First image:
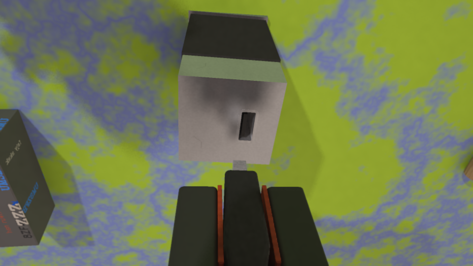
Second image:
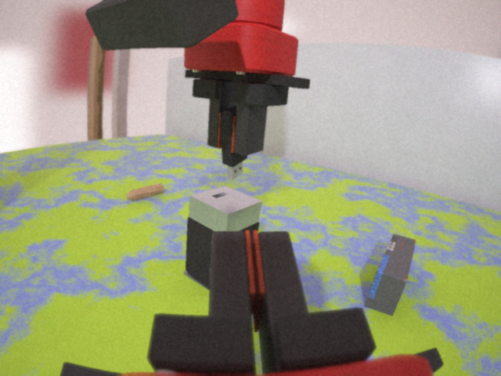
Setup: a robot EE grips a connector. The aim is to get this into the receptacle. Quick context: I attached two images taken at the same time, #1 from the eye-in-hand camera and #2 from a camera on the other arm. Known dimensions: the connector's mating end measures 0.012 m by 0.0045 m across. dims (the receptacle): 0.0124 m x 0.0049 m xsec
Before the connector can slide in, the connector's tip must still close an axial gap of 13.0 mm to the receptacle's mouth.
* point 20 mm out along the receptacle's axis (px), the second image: (222, 167)
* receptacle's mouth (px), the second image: (219, 195)
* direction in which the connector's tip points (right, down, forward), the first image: [-0.02, -0.36, 0.93]
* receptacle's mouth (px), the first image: (246, 126)
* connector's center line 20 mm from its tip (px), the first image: (240, 209)

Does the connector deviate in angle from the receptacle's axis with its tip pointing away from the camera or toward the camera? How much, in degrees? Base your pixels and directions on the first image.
16° away

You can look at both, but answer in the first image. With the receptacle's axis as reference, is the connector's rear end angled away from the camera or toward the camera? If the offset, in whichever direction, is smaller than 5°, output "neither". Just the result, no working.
toward
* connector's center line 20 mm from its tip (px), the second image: (234, 150)
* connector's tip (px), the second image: (235, 175)

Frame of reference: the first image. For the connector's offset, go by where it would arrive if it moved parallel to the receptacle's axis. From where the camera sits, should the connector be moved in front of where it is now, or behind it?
in front
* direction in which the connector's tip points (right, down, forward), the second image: [0.01, 0.84, 0.54]

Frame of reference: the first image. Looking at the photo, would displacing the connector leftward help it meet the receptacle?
No

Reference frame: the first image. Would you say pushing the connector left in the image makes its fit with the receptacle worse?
Yes
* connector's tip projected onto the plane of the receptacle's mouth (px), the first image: (236, 151)

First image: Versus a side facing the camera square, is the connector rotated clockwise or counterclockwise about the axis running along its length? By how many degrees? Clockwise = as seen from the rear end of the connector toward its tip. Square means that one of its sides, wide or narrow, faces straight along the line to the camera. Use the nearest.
6° clockwise
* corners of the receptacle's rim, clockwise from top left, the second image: (211, 195), (223, 192), (228, 194), (216, 198)
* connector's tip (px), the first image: (238, 175)
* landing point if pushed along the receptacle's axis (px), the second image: (233, 192)
